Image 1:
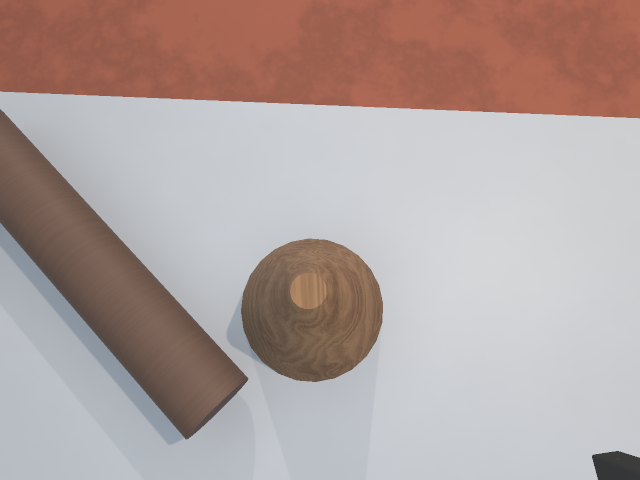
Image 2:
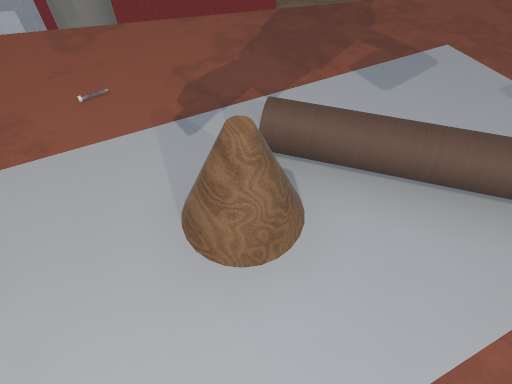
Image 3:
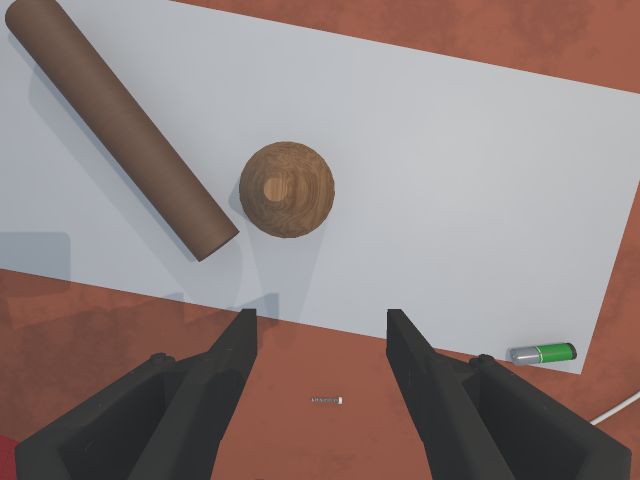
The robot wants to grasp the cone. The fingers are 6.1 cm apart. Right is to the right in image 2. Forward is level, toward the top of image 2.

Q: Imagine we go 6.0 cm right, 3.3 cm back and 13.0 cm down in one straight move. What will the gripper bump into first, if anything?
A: The cone
